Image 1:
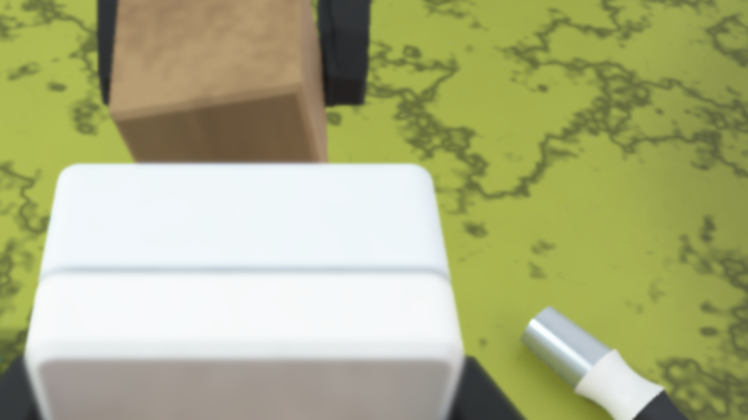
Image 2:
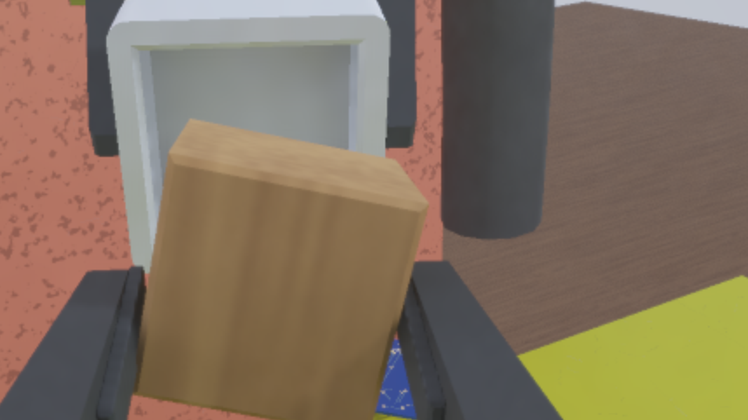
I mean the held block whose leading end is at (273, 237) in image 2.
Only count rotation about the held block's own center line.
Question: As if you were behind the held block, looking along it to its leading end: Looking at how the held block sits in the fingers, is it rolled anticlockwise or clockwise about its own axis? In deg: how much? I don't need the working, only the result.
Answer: 13° clockwise
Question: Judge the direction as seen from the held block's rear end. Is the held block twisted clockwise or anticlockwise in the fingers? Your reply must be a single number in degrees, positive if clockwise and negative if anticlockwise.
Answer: 13
